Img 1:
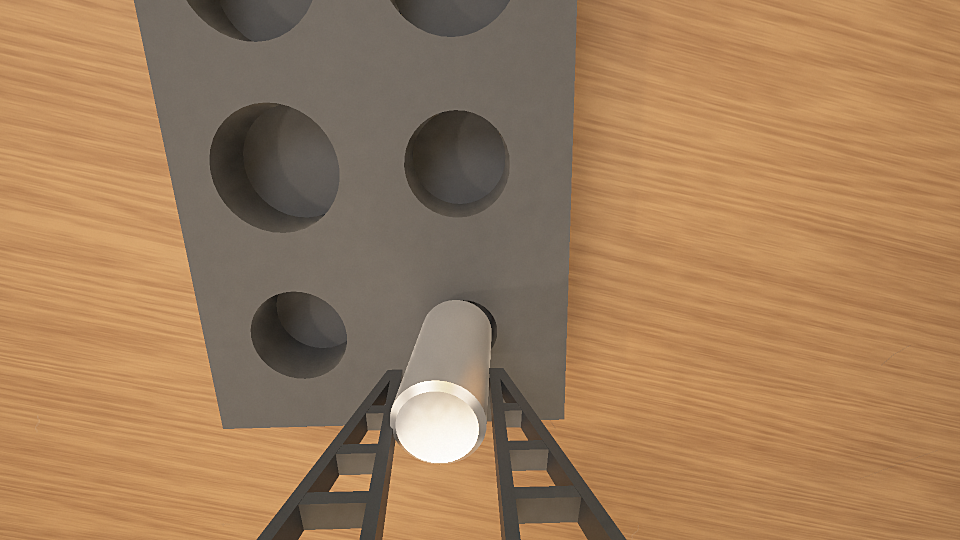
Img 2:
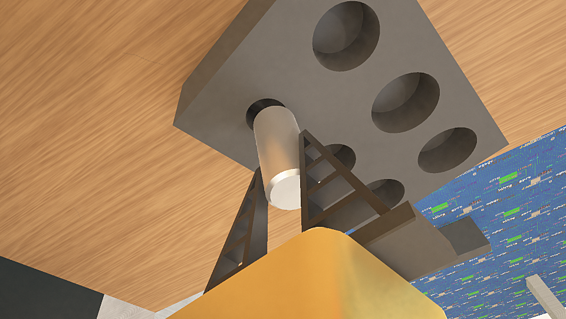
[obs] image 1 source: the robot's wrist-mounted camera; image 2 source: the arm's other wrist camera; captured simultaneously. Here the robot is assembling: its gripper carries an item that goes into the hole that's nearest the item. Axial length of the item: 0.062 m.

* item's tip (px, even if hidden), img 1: (457, 330)
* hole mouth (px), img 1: (463, 331)
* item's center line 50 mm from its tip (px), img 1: (442, 403)
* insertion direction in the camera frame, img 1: [-0.01, -0.31, 0.95]
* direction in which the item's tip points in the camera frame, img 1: [0.05, -0.31, 0.95]
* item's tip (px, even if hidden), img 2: (274, 123)
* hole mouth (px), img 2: (267, 117)
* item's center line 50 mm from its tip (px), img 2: (289, 176)
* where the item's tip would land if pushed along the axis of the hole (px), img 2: (273, 118)
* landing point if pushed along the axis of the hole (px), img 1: (457, 324)

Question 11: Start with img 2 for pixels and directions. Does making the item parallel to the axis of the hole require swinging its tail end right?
no

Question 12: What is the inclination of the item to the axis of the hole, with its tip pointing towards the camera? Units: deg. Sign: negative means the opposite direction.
-2.1

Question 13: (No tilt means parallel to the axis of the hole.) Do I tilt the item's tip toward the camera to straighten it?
Yes.

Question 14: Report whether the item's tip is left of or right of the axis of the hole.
right

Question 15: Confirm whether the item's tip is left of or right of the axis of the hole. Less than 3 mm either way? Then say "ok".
right

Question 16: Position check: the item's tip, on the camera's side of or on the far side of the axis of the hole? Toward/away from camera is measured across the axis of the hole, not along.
far side

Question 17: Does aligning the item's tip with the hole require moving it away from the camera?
no
